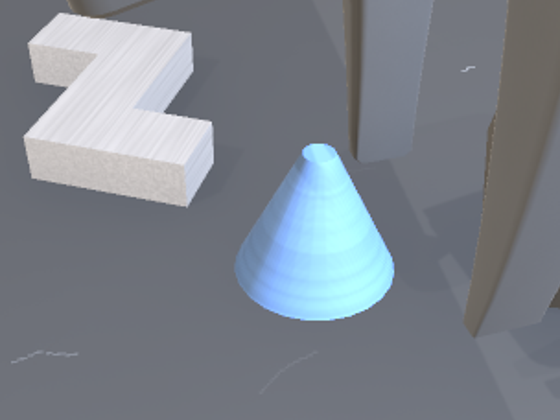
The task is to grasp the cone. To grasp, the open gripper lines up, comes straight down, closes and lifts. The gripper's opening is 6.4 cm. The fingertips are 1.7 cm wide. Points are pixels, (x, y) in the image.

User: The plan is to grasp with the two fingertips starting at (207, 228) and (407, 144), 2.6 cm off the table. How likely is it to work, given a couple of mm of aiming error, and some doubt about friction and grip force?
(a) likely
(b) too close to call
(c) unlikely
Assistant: a
